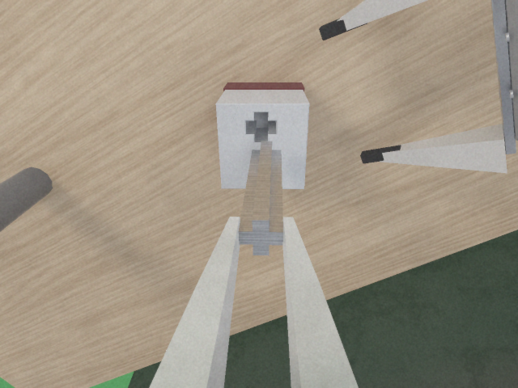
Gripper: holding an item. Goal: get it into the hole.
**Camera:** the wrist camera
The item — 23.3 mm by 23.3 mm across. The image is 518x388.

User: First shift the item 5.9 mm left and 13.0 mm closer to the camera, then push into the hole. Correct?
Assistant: No. Tilt the item's rear end 3° closer to the camera, pivoting on its tip. Then make that move, and guide it straight in.
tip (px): (266, 154)
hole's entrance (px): (261, 127)
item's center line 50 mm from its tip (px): (264, 185)
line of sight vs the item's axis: 24°
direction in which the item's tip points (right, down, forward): [0.05, -0.51, 0.86]
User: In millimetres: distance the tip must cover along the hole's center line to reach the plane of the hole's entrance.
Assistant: Unclear from this far: probably 20 to 51 mm. A closer look would settle it.
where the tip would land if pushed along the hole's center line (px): (267, 142)
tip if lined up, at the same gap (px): (260, 138)
